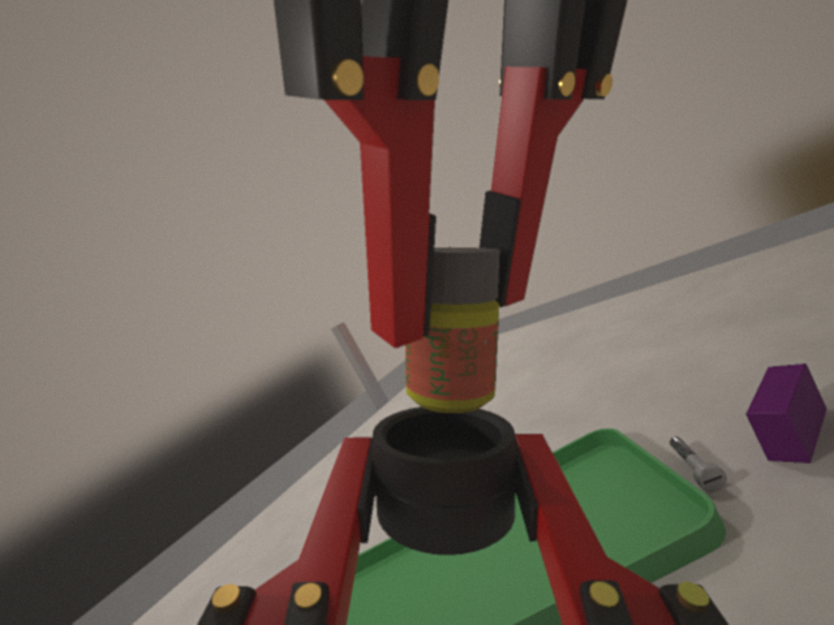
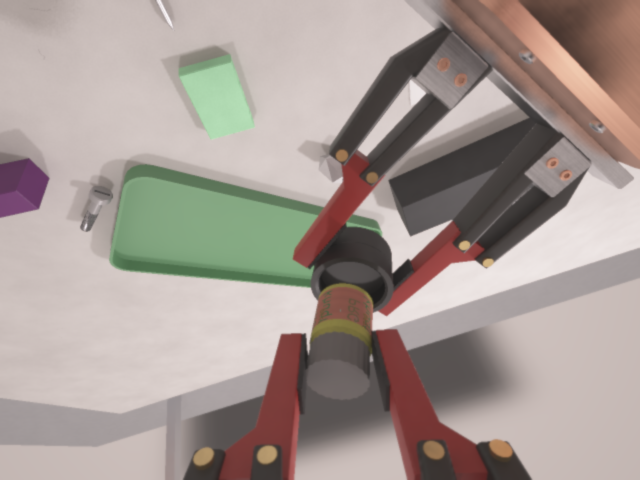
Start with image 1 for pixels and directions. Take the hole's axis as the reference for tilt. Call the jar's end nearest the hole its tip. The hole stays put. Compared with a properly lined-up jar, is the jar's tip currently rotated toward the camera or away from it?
The tip is rotated 3° away from the camera.
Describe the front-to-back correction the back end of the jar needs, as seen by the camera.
Leaning away from the camera
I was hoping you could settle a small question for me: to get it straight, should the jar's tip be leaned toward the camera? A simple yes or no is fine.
Yes
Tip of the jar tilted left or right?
Left
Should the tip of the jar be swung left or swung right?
It should be swung right.
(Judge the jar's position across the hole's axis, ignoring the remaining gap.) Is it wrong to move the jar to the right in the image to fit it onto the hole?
Yes
